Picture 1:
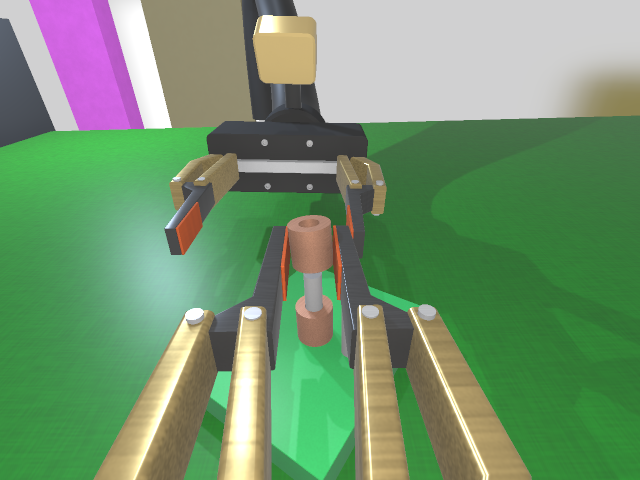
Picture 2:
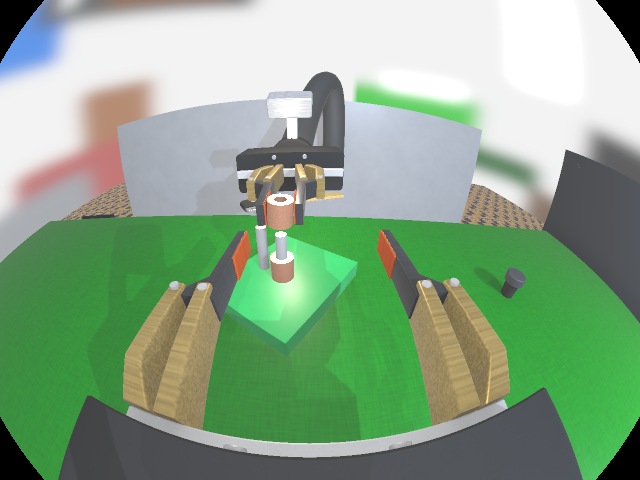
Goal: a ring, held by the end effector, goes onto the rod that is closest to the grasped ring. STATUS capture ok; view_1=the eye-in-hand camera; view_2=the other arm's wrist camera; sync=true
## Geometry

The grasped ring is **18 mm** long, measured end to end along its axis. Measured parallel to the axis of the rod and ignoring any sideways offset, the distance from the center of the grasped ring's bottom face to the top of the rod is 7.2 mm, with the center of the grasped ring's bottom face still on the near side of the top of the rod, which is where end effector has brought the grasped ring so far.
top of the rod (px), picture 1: (312, 273)
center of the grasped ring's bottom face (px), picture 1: (313, 263)
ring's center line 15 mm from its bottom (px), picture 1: (309, 230)
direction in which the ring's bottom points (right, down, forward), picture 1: [0.08, 0.90, 0.43]
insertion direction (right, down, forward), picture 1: [0.03, 0.86, 0.51]
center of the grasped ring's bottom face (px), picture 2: (279, 223)
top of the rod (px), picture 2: (280, 234)
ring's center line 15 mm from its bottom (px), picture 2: (280, 203)
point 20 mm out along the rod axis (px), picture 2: (279, 207)
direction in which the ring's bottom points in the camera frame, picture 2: [-0.10, 0.81, 0.57]
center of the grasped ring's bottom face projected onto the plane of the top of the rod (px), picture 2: (280, 232)
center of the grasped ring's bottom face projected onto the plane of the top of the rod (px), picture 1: (313, 276)

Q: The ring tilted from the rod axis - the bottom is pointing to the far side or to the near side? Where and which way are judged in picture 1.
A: near side

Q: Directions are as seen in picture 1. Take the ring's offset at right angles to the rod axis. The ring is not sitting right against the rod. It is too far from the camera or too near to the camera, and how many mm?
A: Too near to the camera, by 3 mm.
